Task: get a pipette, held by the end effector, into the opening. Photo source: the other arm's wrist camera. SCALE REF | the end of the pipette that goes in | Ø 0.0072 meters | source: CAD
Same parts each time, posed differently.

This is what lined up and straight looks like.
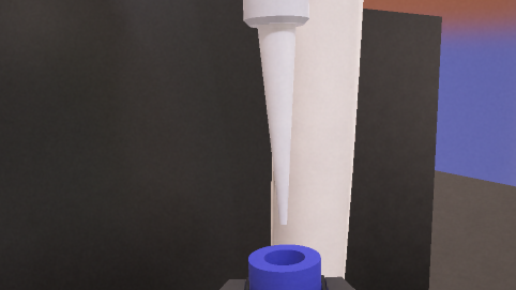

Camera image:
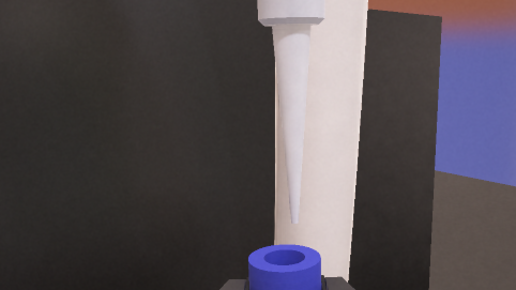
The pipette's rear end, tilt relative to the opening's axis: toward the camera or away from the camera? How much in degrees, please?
Toward, 3°
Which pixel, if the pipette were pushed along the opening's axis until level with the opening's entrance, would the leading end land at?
x=295, y=255
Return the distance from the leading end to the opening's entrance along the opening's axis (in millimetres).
7 mm

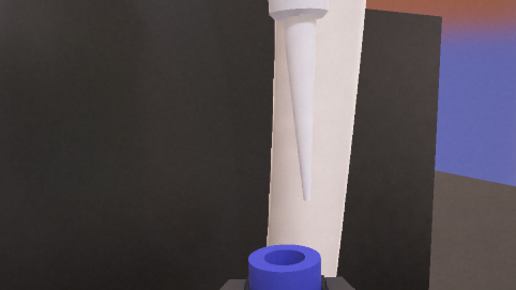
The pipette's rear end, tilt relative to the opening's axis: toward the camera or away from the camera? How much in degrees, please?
Away, 1°
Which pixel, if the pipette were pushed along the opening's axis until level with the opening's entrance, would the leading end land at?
x=307, y=240
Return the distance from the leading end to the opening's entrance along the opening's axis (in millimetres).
9 mm

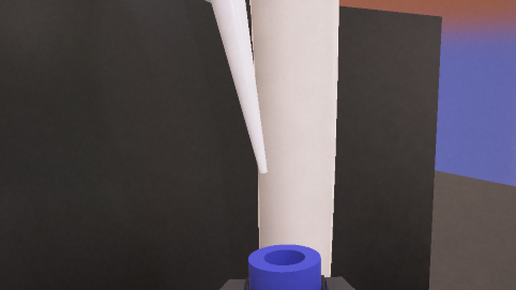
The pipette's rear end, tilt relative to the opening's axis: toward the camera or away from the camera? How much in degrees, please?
Away, 15°
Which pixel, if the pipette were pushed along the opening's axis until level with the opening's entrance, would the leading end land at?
x=267, y=255
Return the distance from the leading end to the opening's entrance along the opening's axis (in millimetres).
17 mm

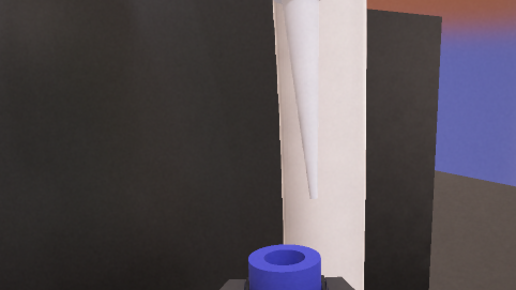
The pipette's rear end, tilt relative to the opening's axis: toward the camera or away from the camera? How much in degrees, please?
Away, 7°
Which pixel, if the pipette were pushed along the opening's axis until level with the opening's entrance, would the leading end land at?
x=315, y=261
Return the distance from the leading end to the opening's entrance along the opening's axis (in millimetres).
13 mm

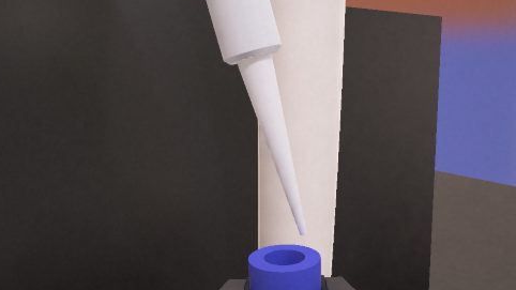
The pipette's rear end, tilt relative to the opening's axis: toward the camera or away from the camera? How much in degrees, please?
Away, 1°
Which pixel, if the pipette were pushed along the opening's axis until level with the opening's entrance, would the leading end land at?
x=303, y=245
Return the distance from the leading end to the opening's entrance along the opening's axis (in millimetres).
3 mm

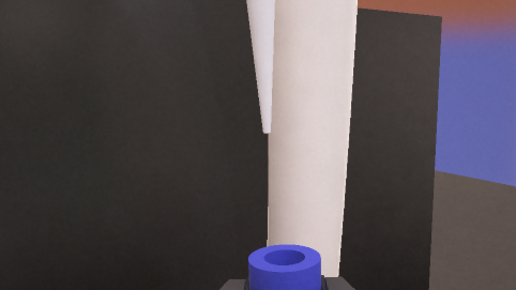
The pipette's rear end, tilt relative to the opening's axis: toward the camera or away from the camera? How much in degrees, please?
Toward, 3°
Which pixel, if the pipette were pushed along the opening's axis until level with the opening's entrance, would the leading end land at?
x=271, y=260
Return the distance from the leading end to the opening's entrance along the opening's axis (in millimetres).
25 mm
